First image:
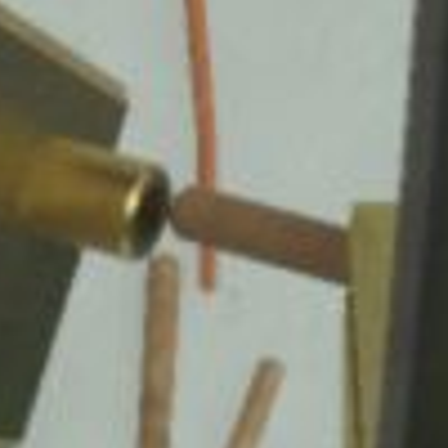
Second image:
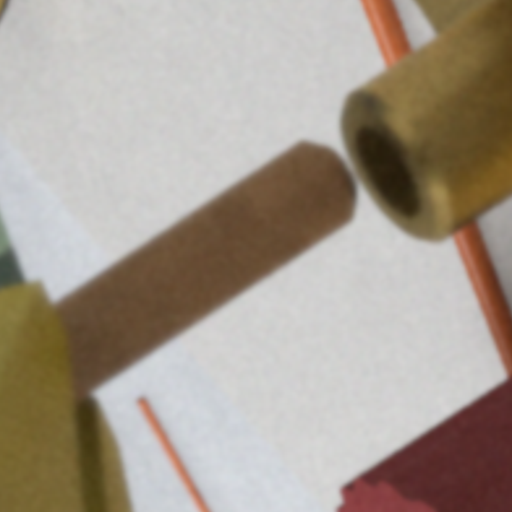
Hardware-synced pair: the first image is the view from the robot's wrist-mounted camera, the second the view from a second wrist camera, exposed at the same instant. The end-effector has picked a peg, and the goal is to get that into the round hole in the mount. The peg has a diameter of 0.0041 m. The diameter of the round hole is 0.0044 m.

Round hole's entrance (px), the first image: x=150, y=214
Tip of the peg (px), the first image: x=176, y=209
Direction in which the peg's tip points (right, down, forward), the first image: [-0.89, -0.28, 0.37]
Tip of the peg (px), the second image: x=339, y=172
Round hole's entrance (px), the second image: x=387, y=173
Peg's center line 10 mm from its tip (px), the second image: x=143, y=301
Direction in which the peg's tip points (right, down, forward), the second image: [0.83, -0.55, 0.01]
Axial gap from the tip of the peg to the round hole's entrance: 1.3 mm
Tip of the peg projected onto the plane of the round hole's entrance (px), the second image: x=364, y=155
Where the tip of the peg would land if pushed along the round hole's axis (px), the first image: x=160, y=204
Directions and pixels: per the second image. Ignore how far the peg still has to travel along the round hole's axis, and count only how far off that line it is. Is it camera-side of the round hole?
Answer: No.
